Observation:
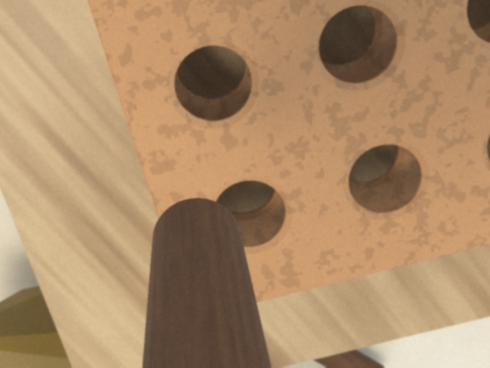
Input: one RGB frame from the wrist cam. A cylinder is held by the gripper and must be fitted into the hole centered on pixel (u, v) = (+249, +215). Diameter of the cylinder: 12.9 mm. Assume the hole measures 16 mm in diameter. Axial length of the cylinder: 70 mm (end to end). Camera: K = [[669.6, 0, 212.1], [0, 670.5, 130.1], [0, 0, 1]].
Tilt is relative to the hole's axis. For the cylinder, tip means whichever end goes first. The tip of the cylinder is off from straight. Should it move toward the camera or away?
toward

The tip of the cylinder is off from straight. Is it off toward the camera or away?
away

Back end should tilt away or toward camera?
away

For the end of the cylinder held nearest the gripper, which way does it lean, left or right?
right

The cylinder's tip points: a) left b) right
a

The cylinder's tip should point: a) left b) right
b

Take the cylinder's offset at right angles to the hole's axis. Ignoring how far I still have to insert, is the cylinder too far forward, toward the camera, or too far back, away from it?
It's too far forward.

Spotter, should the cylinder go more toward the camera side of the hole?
No

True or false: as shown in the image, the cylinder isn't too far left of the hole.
False

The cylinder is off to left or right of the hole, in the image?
Left
